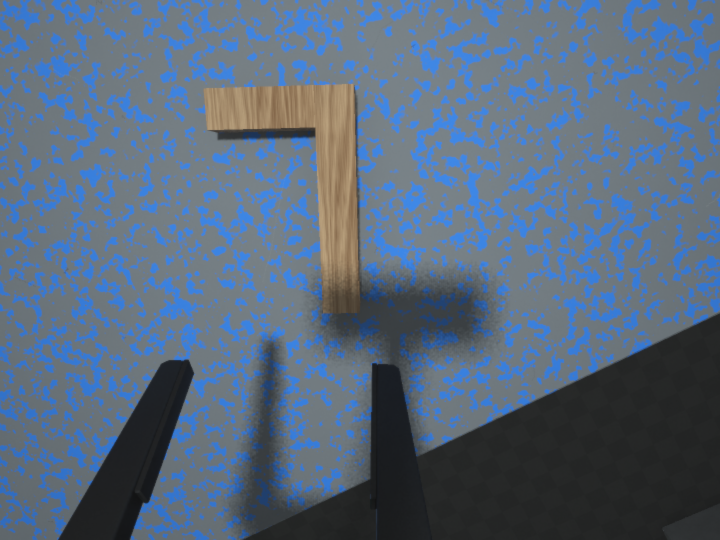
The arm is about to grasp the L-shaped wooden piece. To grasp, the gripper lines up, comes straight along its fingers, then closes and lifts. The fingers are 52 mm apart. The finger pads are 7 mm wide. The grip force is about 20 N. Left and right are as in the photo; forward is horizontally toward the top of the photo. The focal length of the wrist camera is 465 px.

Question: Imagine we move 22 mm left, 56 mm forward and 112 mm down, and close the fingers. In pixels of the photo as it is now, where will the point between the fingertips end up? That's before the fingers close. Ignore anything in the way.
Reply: (277, 169)

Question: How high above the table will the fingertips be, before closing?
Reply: 6 mm

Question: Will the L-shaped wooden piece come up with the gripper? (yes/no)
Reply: no

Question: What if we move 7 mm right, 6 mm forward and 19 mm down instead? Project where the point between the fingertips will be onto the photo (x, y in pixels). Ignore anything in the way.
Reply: (312, 325)

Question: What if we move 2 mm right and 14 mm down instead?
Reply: (295, 348)

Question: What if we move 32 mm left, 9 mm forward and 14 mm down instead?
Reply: (189, 321)

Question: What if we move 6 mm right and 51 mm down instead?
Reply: (321, 314)
